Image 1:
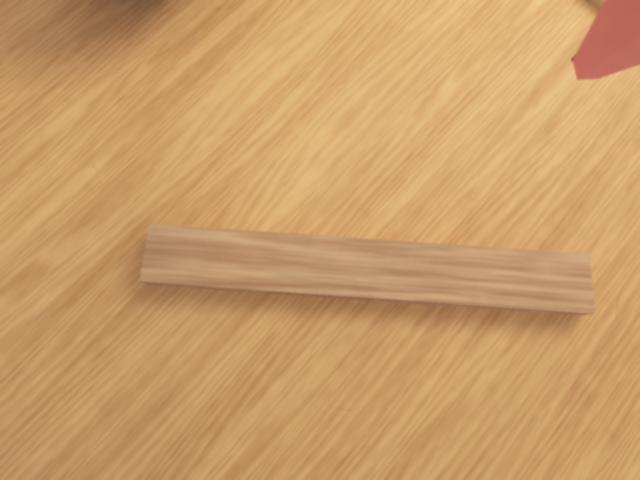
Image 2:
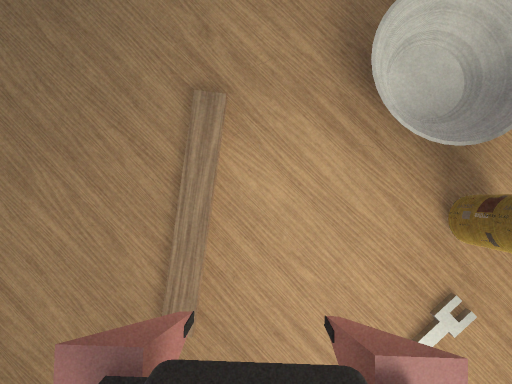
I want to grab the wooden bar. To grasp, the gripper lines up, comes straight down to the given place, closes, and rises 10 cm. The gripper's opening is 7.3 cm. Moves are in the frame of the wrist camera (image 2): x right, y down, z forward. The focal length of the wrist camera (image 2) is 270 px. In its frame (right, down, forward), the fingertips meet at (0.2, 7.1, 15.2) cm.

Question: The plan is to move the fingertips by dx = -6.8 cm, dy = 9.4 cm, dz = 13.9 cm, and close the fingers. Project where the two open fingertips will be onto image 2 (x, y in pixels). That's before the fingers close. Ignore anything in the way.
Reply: (160, 344) and (227, 346)

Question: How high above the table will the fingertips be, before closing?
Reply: 0.5 cm

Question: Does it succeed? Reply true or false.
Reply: false

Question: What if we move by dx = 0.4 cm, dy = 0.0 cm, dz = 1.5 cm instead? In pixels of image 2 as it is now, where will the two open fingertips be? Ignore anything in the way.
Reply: (206, 305) and (324, 308)

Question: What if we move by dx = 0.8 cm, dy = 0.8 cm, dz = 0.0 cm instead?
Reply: (208, 330) and (338, 335)

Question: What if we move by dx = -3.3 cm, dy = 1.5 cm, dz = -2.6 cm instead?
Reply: (111, 373) and (267, 379)

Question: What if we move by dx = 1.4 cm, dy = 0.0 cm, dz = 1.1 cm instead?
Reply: (221, 308) and (343, 312)
